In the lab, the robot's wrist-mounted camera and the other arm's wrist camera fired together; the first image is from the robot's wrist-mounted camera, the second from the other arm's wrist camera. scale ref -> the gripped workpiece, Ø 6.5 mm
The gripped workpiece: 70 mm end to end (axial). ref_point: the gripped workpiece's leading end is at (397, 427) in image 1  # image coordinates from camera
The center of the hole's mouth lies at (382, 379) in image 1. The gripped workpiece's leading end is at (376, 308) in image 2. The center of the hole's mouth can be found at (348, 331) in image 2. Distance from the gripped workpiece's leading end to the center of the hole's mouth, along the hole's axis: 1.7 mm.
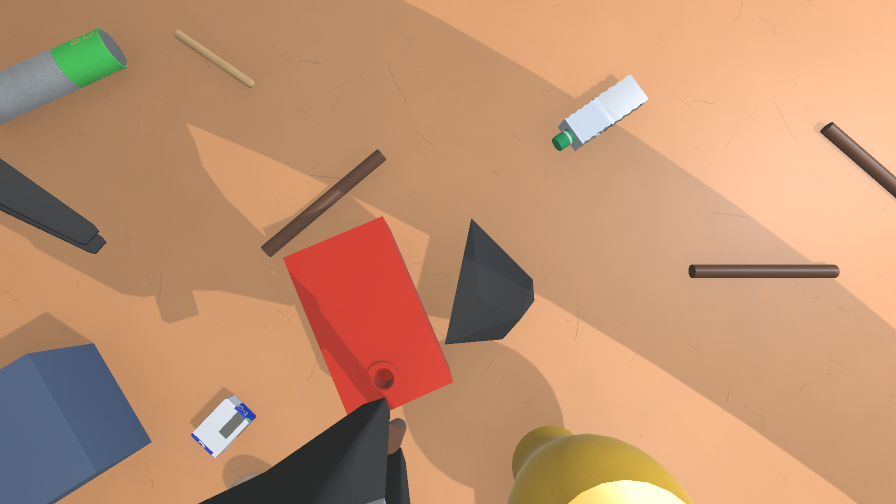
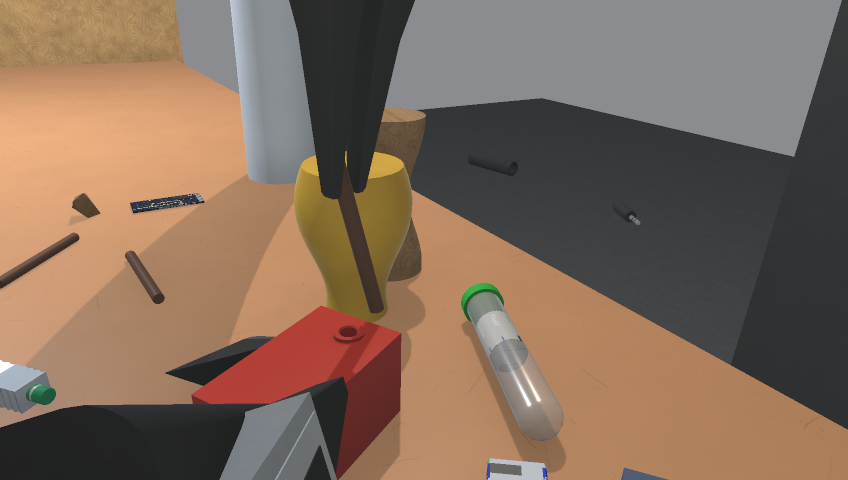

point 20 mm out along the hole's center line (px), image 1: (377, 390)
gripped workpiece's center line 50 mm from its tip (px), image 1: (391, 434)
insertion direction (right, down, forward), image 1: [-0.04, 0.08, 1.00]
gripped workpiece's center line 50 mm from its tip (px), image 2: (348, 207)
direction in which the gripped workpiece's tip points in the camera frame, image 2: [0.17, 0.84, 0.51]
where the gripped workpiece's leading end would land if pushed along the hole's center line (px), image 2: (376, 312)
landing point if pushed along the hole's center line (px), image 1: (398, 426)
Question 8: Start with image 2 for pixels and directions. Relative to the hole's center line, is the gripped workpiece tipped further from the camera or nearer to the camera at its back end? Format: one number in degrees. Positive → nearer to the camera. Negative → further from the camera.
6
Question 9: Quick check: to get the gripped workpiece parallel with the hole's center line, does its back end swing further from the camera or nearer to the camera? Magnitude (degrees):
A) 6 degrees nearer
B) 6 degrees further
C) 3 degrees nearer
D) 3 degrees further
B
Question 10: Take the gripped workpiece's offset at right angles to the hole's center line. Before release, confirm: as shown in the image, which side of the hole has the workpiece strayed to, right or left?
Right
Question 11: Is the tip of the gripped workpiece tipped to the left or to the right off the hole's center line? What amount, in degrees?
right, 12 degrees
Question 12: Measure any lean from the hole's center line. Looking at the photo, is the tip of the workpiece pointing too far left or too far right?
It's pointing too far right.
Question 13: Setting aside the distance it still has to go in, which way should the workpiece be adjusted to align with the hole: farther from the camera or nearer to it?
Nearer
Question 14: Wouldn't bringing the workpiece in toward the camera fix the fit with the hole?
Yes
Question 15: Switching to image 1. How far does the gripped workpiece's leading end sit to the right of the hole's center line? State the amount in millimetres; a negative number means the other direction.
6
